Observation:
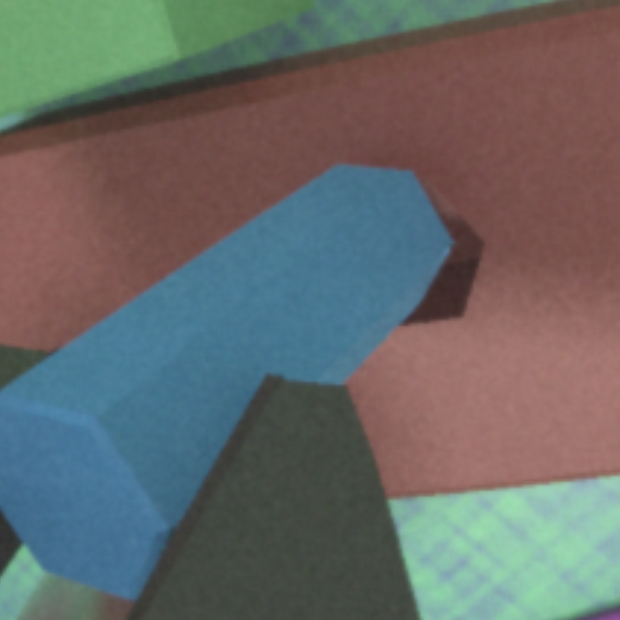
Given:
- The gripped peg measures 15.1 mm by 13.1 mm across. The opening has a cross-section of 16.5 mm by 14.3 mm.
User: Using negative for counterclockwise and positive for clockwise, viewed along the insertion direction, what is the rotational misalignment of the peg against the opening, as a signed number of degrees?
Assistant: +13°
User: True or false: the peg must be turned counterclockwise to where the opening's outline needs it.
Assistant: True
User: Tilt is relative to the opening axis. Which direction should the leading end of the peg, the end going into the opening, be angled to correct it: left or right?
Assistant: left
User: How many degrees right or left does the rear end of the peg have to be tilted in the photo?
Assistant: 6° right.
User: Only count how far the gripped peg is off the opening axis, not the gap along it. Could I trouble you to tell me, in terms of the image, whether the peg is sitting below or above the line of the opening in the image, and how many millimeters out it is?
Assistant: Above, 3 mm
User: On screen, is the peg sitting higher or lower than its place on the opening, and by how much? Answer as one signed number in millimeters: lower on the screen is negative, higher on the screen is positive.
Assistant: +3 mm
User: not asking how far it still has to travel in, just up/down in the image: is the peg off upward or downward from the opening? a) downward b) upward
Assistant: b
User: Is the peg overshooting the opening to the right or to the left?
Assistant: left
